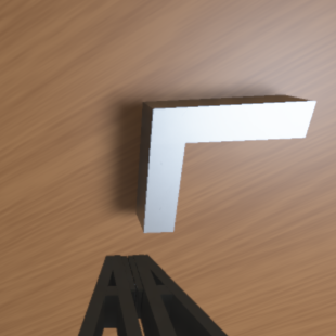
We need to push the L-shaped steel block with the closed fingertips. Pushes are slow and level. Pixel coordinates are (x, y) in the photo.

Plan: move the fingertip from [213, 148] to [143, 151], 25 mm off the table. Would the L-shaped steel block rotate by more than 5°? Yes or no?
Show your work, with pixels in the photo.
In the photo, it goes mostly left.
The center of mass is at [192, 146]. Projected to the push's height, it's at [196, 149].
The push's line passes through the center of mass.
Pushing left, through the center of mass, slides it with almost no turn.
Answer: No
